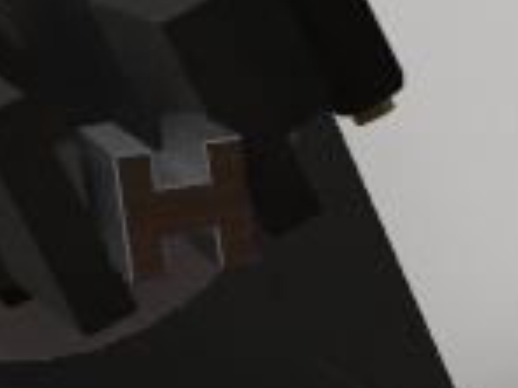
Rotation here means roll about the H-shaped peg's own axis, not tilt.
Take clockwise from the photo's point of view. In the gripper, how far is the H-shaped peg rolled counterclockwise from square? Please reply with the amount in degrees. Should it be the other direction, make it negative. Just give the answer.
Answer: -19
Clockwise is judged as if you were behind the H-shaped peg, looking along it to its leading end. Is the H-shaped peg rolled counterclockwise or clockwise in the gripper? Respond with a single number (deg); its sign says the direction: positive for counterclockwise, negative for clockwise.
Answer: 19
